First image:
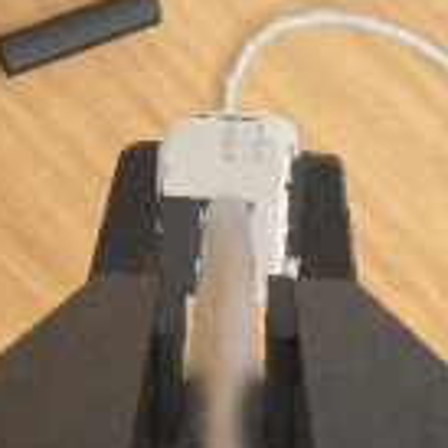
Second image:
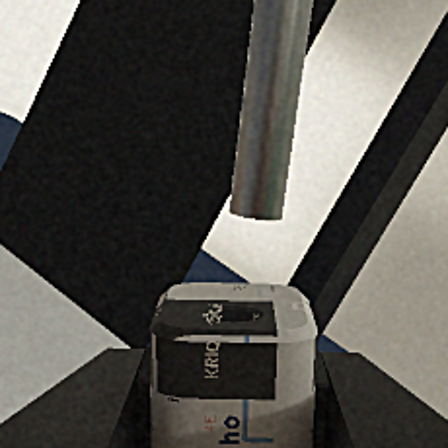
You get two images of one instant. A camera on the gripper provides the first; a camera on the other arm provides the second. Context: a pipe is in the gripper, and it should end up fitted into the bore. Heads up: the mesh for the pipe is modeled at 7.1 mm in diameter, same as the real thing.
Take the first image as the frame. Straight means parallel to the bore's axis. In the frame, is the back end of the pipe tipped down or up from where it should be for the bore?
down
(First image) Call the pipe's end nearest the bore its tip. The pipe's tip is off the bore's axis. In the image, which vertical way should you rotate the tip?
Down
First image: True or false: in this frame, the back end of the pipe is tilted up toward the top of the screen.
False
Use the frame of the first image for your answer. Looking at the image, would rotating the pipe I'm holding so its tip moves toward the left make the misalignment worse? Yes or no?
Yes
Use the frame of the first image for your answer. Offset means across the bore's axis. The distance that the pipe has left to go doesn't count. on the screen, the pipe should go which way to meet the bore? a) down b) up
a
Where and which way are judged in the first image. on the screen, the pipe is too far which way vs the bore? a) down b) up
b
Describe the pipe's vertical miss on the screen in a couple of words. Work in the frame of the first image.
Too far up
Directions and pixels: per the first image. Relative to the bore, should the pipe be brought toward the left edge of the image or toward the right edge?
It should be brought toward the left edge.
